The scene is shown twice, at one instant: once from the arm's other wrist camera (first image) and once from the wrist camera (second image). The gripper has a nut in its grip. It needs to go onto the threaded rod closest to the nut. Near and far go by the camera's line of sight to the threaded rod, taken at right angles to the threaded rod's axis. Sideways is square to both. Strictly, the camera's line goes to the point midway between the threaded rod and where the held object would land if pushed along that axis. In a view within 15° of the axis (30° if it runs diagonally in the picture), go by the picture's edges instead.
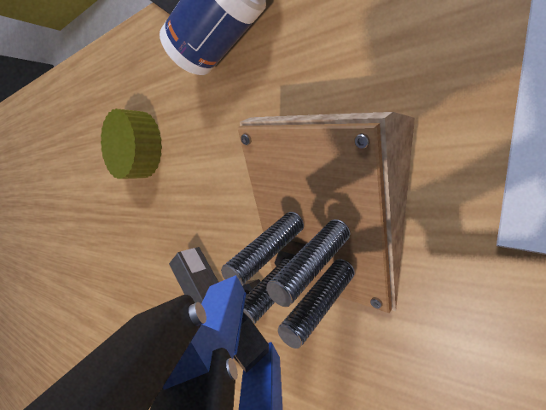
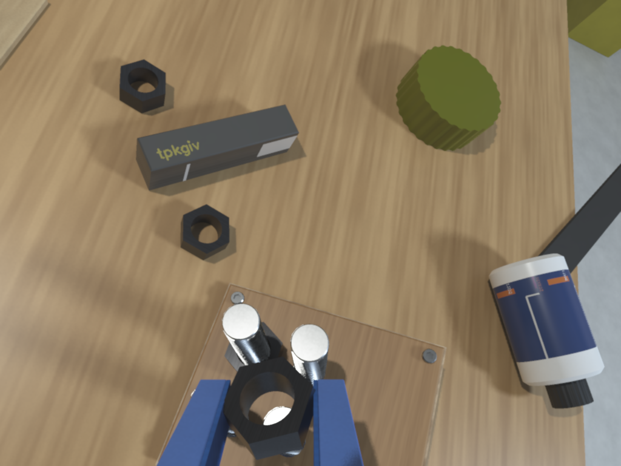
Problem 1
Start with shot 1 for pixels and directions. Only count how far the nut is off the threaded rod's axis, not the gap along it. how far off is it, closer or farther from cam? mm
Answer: farther, 2 mm
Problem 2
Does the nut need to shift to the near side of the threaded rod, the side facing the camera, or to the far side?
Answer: near
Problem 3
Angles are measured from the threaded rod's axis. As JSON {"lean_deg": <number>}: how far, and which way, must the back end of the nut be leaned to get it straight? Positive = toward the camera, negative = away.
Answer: {"lean_deg": 18}
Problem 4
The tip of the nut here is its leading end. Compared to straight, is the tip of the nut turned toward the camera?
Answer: Yes
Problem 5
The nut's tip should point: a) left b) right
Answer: a
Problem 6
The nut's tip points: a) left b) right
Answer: b
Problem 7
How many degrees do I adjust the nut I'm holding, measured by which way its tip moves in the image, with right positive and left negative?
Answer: -5°
